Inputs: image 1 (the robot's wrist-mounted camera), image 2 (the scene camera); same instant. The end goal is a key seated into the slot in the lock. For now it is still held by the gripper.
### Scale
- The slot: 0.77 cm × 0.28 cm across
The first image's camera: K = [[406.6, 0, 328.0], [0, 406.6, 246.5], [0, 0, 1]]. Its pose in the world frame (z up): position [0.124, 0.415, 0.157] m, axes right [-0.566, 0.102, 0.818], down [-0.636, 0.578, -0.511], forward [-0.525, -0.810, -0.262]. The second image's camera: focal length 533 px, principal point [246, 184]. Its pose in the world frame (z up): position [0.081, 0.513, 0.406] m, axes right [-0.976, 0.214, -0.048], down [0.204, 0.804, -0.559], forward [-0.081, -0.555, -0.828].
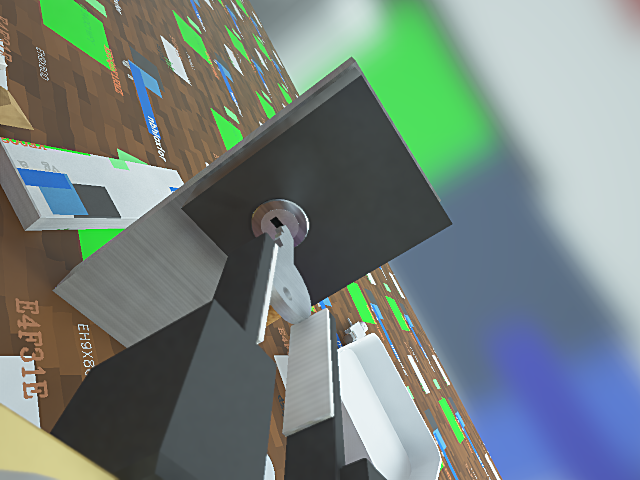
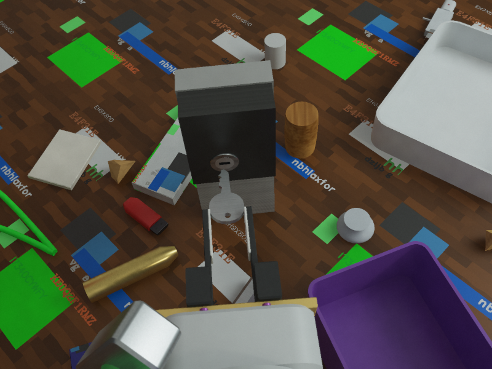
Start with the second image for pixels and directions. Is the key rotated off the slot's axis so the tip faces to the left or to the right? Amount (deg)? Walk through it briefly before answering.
Tip at [222, 170]
30 mm back along its center line: [226, 206]
If it were straight, that would be at [225, 208]
The difference has a component of 1.0 px to the right
At about 1.55 px/mm, that's 1.0 / 1.55 = 0.6 mm
Its rear end leans asin(0.6 / 30) = 1° that way, so its tip points to the left
=> Left, 1°
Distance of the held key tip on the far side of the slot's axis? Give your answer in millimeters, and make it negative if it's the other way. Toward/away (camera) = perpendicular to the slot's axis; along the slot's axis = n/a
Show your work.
The second image: tip at [222, 170], slot at [224, 163]
The first image: tip at [284, 228], slot at [279, 226]
Let g be the gap along the axis, d the offset away from the second image's camera, and s the offset to the right in the second image
s ≈ -1.6 mm
In the second image it looks 4.9 mm out along the axis: 0.8 g + 0.6 d = 4.9
In the first image it looks 1.5 mm across the axis (right is positive): -0.71 d + 0.71 s = 1.5
Solving: g = 8.9 mm, d = -3.7 mm
=> -3.7
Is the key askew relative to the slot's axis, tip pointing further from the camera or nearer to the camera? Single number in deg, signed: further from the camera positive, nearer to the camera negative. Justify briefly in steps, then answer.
If it were straight, the key would be seen about 54° from end-on
It's seen about 51° from end-on
Its rear end leans 54 - 51 = 3° nearer to the camera, so its tip points further from the camera
=> 3
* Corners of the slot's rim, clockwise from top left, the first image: [269, 220], [276, 216], [289, 232], [283, 236]
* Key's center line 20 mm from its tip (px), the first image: [283, 260]
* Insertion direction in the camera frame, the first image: [-0.03, -0.49, 0.87]
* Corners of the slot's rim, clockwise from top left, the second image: [218, 162], [230, 161], [230, 163], [219, 165]
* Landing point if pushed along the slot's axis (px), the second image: [221, 160]
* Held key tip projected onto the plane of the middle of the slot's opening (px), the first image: [285, 217]
